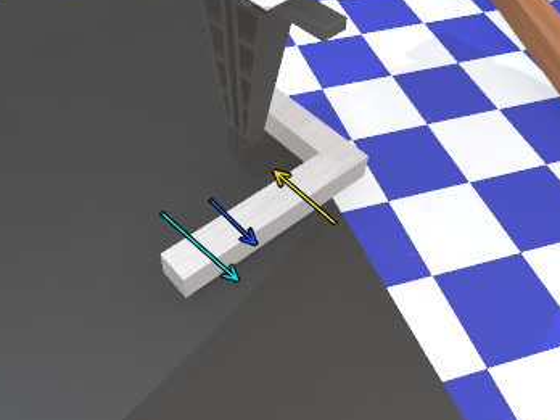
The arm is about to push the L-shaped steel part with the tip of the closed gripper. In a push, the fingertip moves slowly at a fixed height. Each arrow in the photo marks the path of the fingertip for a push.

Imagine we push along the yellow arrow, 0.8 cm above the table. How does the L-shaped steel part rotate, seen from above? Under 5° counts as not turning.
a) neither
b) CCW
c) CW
a
